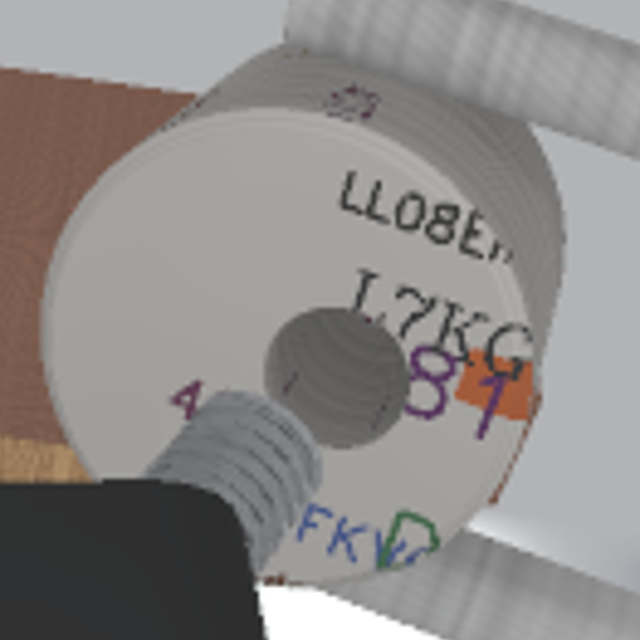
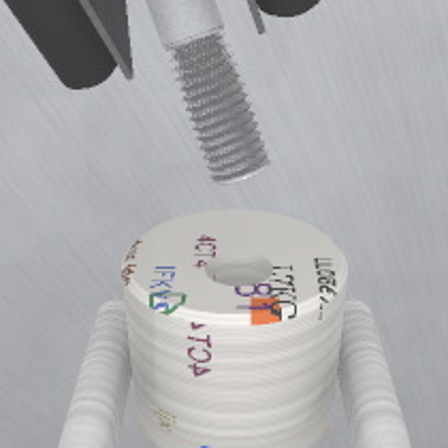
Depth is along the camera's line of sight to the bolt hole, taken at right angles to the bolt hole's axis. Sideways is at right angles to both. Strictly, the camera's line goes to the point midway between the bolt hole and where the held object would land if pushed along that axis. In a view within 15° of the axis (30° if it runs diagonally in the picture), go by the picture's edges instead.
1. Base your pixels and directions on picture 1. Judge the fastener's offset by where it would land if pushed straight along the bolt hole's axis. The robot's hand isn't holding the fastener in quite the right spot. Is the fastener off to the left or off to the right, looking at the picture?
It's off to the left.
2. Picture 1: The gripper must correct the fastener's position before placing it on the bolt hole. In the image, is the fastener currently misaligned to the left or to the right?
To the left
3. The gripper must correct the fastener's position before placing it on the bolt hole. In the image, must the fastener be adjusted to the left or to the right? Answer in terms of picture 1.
To the right
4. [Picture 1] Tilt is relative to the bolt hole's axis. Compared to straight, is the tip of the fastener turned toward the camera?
Yes
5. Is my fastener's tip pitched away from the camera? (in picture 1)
No.
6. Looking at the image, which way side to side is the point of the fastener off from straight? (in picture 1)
Right
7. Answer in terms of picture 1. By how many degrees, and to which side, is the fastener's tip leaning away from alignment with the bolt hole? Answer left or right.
4.7 degrees, right
